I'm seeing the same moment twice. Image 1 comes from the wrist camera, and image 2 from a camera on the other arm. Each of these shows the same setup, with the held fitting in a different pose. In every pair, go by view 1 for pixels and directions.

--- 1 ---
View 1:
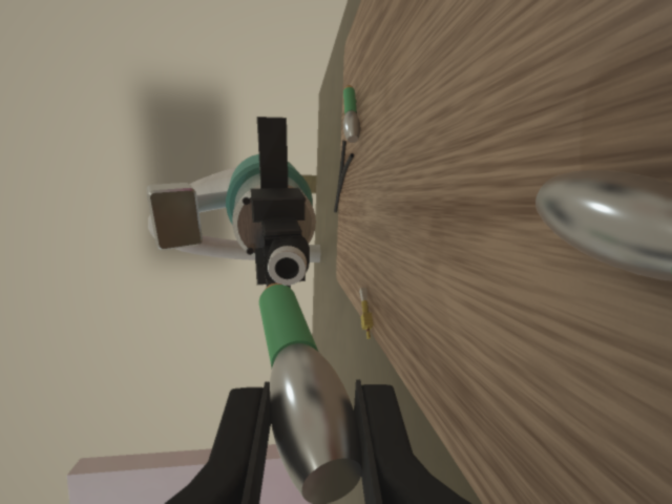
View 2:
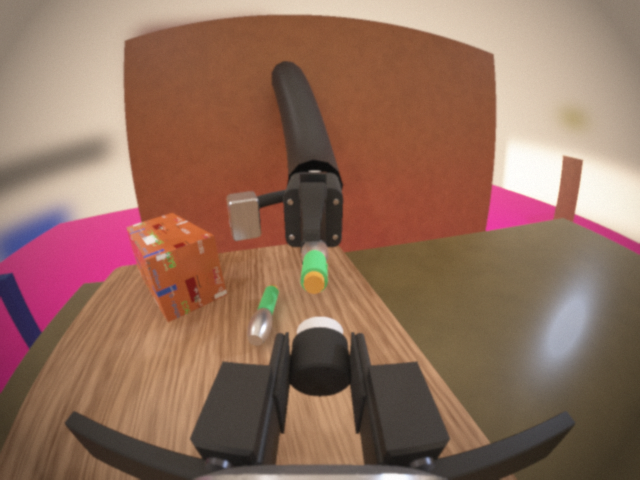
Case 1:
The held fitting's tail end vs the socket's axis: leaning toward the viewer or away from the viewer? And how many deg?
toward, 3.6°
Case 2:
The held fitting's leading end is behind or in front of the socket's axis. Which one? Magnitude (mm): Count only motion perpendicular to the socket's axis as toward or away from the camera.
in front, 2 mm
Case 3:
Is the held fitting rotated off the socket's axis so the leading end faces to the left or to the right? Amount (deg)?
left, 13.9°
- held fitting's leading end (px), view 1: [275, 294]
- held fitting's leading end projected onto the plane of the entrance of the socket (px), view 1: [282, 263]
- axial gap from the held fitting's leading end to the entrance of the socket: 29 mm

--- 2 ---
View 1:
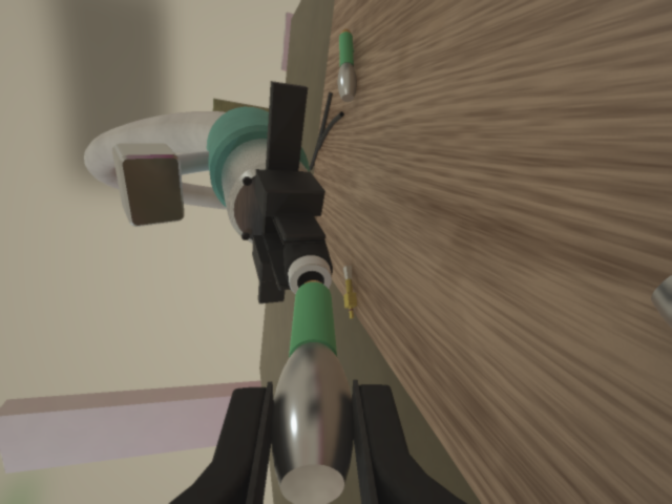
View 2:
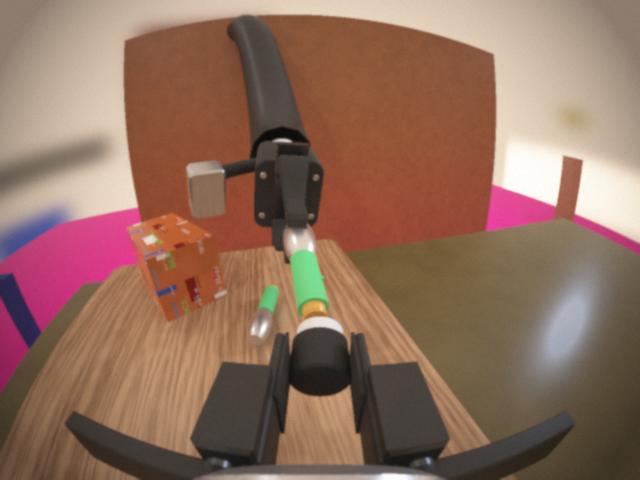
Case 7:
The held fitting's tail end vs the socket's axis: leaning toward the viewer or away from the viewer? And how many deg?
toward, 11.8°
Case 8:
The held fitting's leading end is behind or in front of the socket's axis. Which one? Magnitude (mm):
in front, 2 mm
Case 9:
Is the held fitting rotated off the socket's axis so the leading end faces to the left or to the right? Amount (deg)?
right, 4.9°
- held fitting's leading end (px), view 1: [313, 291]
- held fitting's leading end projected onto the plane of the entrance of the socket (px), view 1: [311, 278]
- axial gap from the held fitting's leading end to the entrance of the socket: 8 mm

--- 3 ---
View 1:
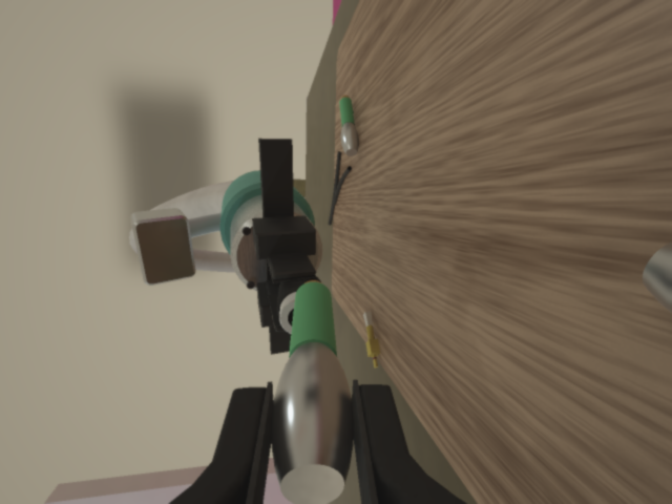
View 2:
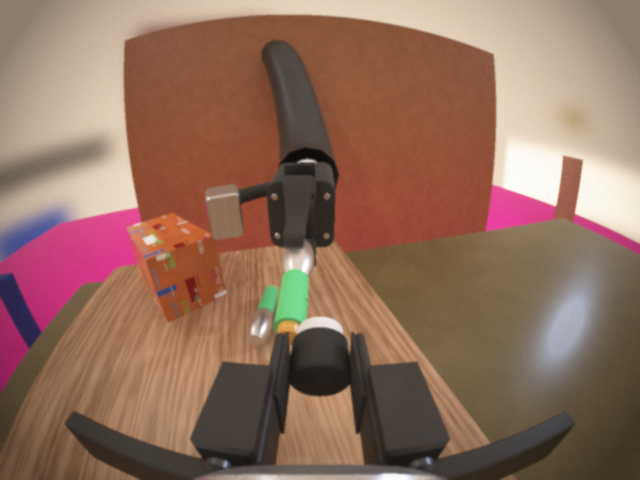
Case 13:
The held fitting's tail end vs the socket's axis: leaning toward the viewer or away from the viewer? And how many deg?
0.0°
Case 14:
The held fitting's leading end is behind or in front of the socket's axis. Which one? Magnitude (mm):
in front, 13 mm
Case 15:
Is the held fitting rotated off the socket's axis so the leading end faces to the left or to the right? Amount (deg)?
right, 2.8°
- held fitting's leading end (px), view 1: [313, 291]
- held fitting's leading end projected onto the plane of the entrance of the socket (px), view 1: [313, 290]
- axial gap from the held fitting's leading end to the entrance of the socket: 1 mm

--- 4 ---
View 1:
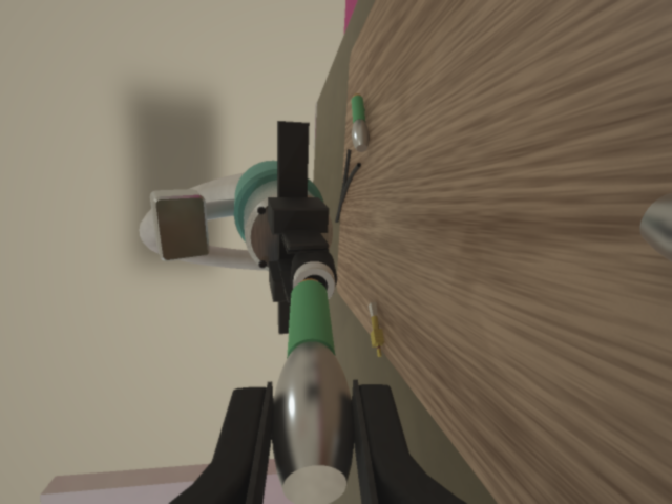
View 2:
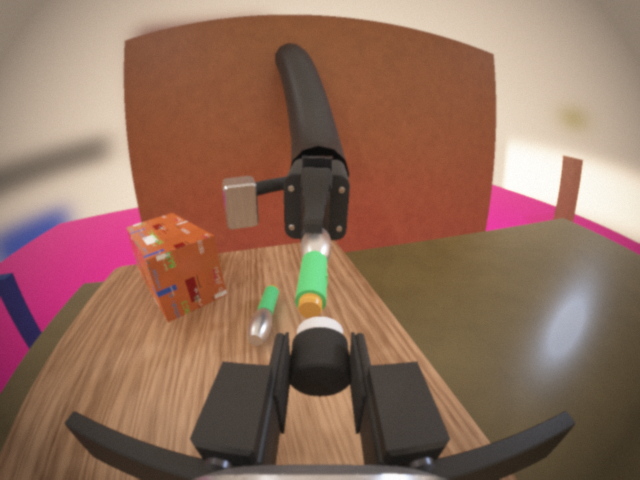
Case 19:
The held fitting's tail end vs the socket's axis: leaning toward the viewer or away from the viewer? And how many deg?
away, 1.9°
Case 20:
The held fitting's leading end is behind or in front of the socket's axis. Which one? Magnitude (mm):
in front, 4 mm
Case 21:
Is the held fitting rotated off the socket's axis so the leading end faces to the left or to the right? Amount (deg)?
0.0°
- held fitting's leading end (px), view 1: [309, 289]
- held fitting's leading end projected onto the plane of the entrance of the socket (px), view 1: [309, 277]
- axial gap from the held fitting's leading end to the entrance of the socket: 11 mm
